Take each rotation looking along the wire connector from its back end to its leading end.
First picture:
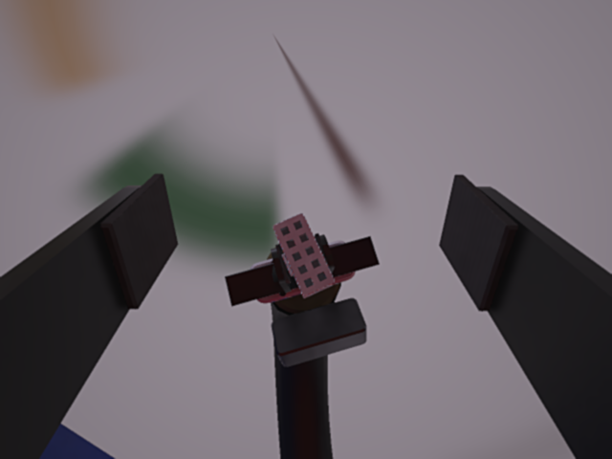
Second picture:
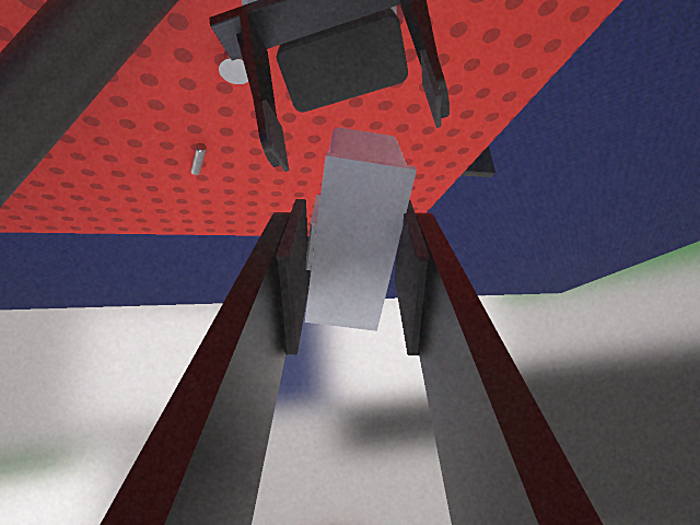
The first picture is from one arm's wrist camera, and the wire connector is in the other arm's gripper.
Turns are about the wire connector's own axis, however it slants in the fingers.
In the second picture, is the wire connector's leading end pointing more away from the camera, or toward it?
away
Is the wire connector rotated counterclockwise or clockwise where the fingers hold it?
clockwise
